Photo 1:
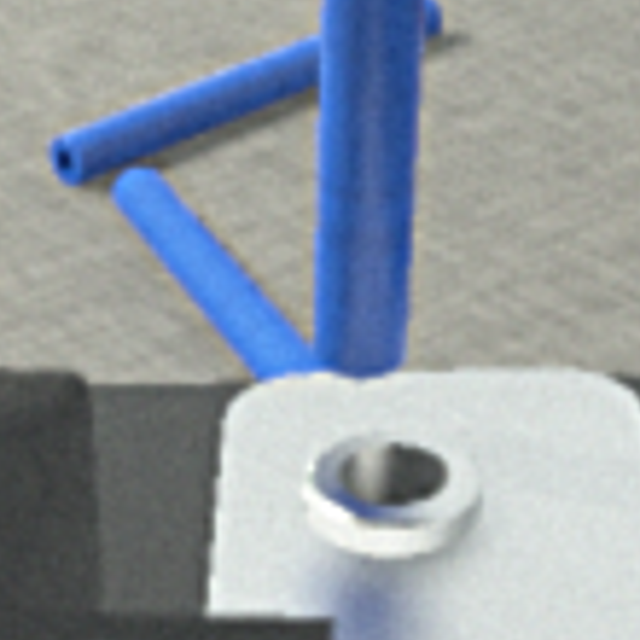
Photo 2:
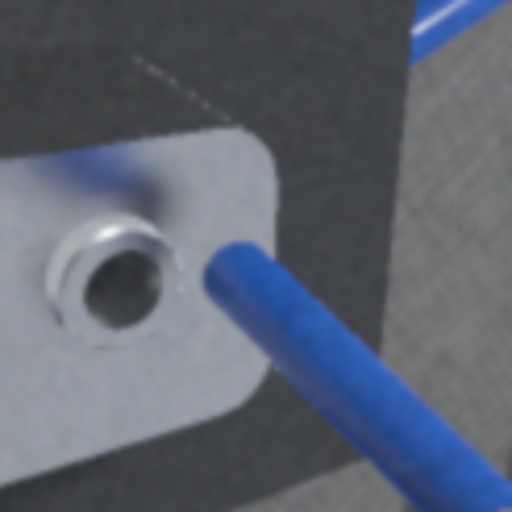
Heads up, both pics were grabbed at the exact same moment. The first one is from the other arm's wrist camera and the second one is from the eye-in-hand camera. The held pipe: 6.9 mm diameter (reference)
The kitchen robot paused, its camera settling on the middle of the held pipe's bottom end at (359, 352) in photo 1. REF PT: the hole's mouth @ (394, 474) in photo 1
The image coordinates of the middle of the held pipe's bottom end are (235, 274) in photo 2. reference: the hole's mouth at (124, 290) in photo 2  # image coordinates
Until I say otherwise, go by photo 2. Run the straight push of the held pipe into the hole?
Not yet. Tilt the held pipe's rear end 5° up in the image, pivoting on its tip. Move the held pipe 7.6 mm down in the image and 4.2 mm closer to the camera. Then guide it straight in.
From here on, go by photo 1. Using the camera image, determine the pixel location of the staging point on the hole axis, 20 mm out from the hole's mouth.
(391, 220)
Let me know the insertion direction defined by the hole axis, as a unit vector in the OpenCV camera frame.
[0.01, 0.89, 0.46]
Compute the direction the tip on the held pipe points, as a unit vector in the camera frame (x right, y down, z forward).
[-0.04, 0.85, 0.52]
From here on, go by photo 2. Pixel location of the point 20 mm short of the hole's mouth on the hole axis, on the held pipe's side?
(253, 398)
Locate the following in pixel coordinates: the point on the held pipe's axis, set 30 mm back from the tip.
(424, 459)
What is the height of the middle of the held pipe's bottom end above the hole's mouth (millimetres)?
5.0 mm
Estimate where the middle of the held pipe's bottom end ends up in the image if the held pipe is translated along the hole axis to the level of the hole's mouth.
(205, 250)
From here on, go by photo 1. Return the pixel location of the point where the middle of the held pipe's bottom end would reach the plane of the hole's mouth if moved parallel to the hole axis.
(361, 411)
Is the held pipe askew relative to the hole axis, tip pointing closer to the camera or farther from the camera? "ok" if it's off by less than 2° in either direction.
farther
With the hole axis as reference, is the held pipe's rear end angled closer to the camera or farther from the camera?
closer
